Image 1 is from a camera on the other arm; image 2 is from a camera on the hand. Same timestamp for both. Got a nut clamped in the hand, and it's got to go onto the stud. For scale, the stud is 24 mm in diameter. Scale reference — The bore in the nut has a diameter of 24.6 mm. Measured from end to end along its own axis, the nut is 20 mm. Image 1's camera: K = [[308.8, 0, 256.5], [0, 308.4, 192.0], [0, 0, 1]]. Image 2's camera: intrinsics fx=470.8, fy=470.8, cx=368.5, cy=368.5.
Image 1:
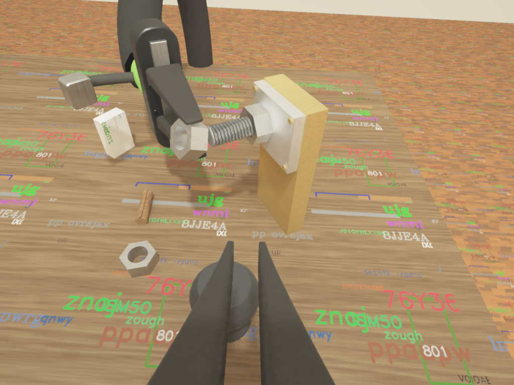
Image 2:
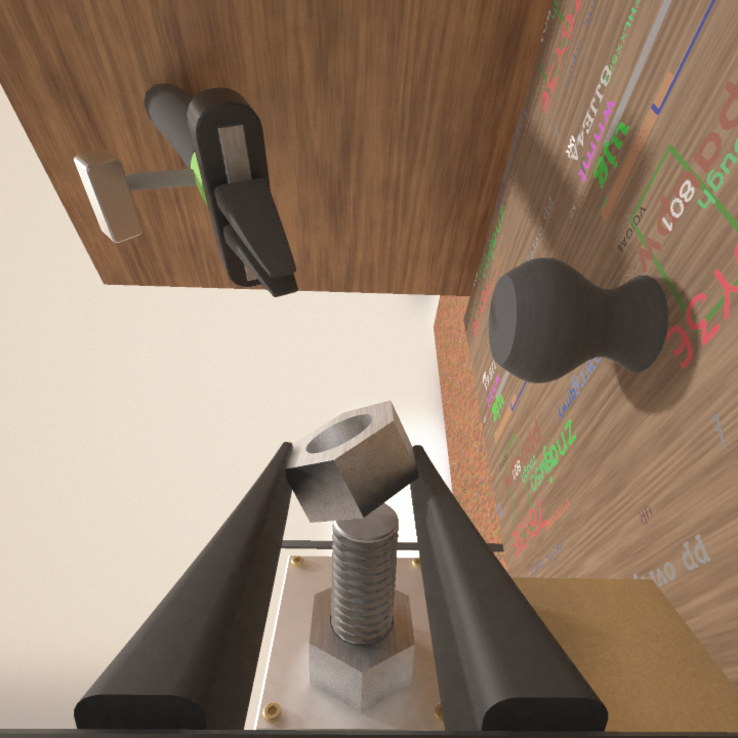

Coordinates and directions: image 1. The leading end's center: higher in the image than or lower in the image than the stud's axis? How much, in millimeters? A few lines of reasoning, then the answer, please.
Leading end at (197, 139), stud at (209, 136)
Gap along the axis ≈ 13.7 mm
Pushed straight on, it lands at (209, 136)
Its miss has a component of 0.9 px toward the top of the picture
Scale that way ≈ 0.95 px/mm
Offset = 0.9 / 0.95 = 0.9 mm
Final answer: higher, 0.9 mm

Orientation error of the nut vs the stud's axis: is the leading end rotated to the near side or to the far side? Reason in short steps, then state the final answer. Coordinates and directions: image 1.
If it were straight, the nut would be seen about 77° from end-on
It's seen about 55° from end-on
Its rear end leans 77 - 55 = 22° to the near side, so its leading end points to the far side
Final answer: far side

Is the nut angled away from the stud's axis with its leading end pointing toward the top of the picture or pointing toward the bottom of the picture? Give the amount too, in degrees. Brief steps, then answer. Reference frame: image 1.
Leading end at (197, 139)
20 mm back along its center line: (180, 137)
If it were straight, that would be at (178, 144)
The difference has a component of 5.7 px toward the top of the picture
At about 1.0 px/mm, that's 5.7 / 1.0 = 5.7 mm
Its rear end leans asin(5.7 / 20) = 17° that way, so its leading end points toward the bottom of the picture
Final answer: down, 17°

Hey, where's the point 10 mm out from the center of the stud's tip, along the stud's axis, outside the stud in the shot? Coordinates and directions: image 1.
(200, 139)

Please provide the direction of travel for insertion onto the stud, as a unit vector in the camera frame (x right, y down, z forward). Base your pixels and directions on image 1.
[0.88, -0.32, 0.36]

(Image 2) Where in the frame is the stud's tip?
(366, 517)

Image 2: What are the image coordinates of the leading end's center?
(365, 484)

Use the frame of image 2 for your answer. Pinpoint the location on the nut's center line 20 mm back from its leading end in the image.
(339, 433)

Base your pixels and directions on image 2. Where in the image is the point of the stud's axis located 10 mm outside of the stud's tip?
(367, 492)

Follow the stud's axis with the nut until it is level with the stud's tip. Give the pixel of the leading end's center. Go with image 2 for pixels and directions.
(364, 518)

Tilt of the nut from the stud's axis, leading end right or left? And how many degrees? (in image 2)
right, 27°

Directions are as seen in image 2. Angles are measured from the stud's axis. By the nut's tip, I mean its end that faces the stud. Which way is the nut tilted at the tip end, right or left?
Right

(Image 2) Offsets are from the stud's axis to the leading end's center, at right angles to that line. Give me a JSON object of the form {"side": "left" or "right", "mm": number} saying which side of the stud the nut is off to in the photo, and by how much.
{"side": "left", "mm": 0.7}
